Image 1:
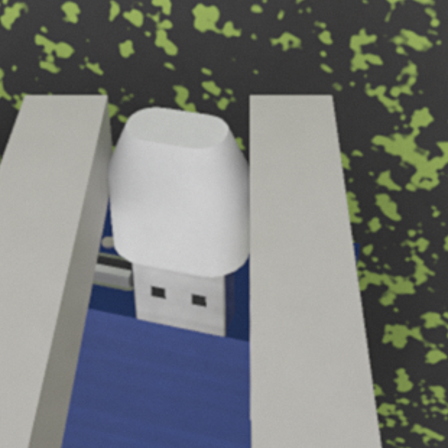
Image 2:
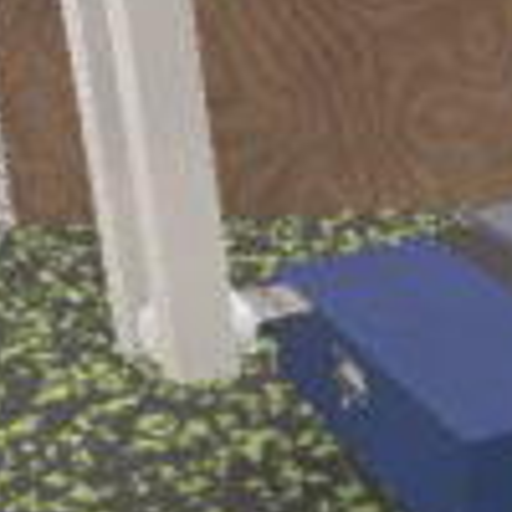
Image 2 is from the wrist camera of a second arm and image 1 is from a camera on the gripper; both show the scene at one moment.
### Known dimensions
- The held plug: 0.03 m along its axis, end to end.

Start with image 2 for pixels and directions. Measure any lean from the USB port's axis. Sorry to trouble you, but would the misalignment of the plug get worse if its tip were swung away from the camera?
Yes
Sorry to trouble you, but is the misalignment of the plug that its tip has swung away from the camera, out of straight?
Yes
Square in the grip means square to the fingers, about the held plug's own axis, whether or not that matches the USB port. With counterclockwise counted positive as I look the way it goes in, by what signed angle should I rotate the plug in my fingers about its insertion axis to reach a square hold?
15°
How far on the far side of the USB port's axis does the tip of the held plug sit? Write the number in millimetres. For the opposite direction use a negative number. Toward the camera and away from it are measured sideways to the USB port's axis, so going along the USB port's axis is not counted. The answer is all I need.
+10.1
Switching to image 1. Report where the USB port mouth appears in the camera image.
x=95, y=267
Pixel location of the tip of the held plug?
x=185, y=316
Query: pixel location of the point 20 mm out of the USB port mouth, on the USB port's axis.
x=88, y=151
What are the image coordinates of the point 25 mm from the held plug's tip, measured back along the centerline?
x=178, y=160
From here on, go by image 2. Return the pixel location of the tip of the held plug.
x=299, y=305
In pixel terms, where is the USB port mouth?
x=348, y=374
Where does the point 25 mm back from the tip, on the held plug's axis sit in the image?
x=172, y=332
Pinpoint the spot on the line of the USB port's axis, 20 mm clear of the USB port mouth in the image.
x=244, y=399
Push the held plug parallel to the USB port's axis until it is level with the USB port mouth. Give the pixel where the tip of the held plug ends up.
x=311, y=303
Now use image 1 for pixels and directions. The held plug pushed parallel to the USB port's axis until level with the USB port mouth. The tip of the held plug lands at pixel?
x=185, y=329
